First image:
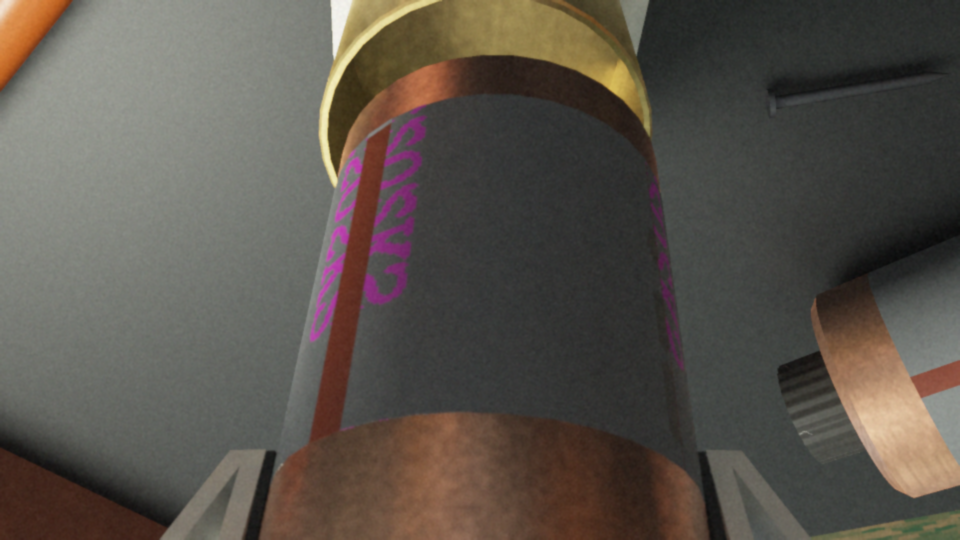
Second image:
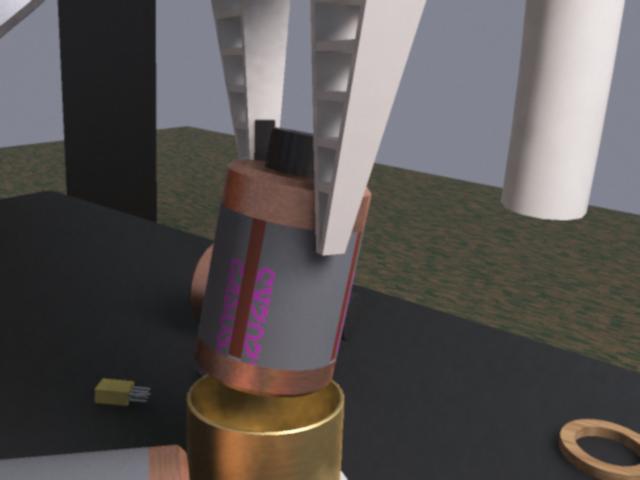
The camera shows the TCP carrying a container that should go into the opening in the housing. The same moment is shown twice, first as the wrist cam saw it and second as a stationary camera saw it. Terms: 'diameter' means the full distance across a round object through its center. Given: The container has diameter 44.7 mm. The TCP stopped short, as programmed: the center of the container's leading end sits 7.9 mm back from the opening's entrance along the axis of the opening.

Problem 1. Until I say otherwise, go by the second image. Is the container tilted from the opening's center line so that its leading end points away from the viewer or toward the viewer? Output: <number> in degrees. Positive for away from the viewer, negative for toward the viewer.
-2

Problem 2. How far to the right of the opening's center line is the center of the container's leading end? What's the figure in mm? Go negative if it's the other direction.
-1

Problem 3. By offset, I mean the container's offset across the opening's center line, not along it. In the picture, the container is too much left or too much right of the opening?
Too much left

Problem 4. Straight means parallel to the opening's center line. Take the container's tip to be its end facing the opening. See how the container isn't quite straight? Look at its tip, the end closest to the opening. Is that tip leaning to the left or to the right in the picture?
Left

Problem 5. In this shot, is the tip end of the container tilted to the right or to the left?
It's tilted to the left.

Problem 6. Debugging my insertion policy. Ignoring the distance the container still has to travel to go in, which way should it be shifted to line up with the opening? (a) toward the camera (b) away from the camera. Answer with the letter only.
a

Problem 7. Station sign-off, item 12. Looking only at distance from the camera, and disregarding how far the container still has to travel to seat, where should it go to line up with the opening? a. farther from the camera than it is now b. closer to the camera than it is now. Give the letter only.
b
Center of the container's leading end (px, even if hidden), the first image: (498, 175)
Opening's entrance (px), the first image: (485, 148)
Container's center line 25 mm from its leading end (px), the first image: (493, 314)
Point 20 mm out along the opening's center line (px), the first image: (485, 230)
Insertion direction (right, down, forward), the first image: [0.01, -0.66, 0.75]
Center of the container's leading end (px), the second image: (262, 368)
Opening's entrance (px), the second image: (266, 393)
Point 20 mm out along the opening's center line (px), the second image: (267, 335)
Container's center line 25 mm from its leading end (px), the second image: (277, 295)
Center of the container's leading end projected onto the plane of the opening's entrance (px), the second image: (262, 391)
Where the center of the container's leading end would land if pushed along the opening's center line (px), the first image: (497, 145)

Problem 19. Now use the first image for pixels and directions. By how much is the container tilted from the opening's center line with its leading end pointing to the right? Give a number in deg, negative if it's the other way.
2

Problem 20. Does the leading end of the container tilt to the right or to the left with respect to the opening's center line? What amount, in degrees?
2 deg right
